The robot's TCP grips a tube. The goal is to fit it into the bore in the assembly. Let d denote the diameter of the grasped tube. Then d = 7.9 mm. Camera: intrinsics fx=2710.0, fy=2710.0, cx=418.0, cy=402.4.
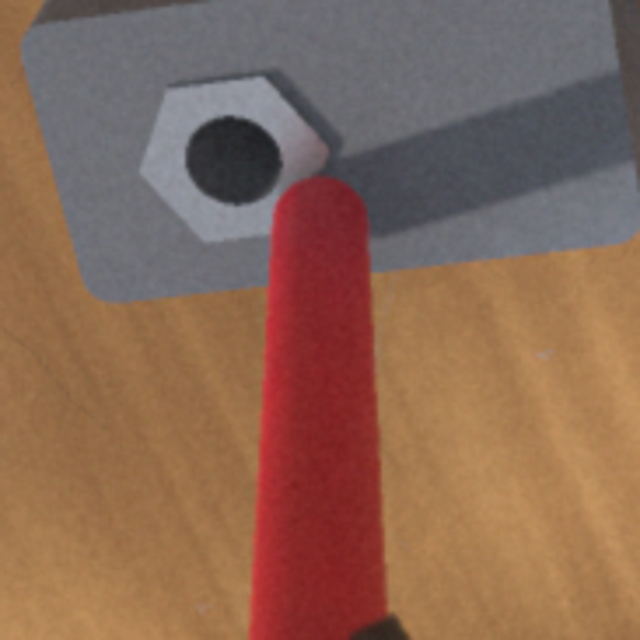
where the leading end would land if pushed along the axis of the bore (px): (323, 212)
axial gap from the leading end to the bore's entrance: 1.8 mm
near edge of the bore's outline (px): (247, 119)
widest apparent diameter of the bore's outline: 99 px
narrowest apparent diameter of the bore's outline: 87 px
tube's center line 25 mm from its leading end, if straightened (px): (274, 373)

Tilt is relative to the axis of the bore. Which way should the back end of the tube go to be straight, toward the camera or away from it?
Away from the camera, by 11°.

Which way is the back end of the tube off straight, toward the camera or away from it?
Toward the camera, by 11°.

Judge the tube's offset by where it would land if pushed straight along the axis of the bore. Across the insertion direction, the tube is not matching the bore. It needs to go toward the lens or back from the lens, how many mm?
Toward the lens, 1.8 mm.

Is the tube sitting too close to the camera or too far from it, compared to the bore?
Too far
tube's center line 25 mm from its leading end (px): (319, 326)
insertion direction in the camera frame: [0.10, -0.50, 0.86]
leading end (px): (320, 222)

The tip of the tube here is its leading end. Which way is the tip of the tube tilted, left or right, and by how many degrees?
Left, 5 degrees

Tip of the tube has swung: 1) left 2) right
1
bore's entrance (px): (233, 161)
